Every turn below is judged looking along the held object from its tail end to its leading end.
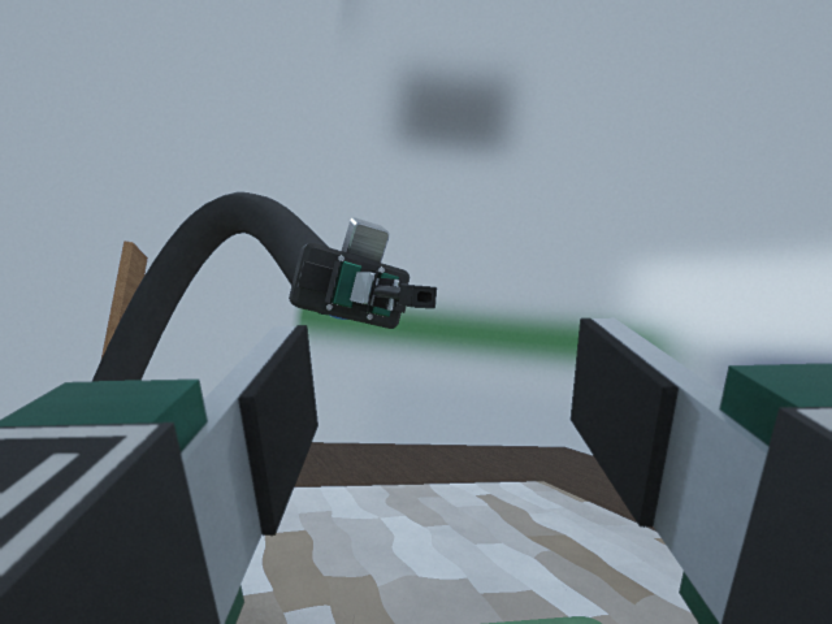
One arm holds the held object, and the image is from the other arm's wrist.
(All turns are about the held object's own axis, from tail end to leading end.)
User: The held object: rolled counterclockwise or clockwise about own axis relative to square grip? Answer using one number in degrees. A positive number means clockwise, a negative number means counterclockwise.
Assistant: +10
